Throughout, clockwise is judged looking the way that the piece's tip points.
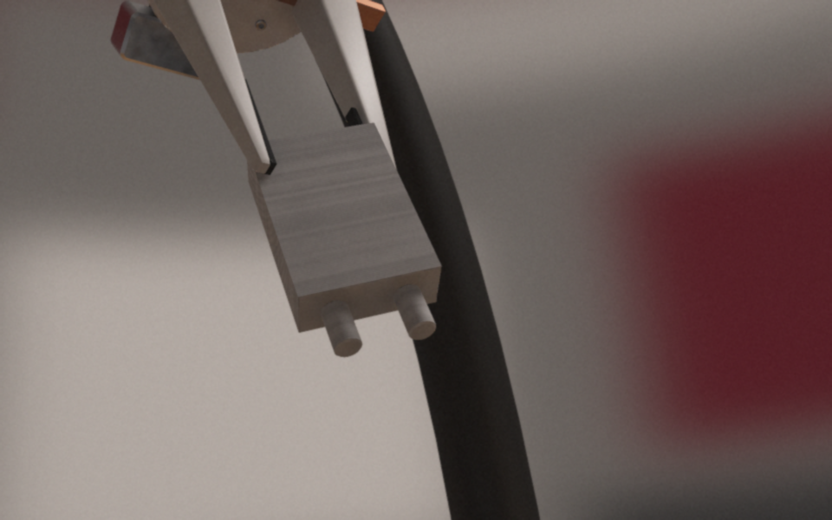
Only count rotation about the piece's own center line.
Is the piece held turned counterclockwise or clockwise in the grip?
clockwise

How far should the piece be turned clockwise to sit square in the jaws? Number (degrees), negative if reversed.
-28
